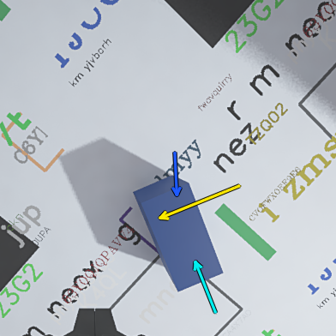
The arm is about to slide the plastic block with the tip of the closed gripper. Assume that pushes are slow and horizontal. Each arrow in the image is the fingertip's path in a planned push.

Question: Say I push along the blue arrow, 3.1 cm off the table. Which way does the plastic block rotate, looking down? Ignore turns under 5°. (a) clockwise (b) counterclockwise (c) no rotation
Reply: c
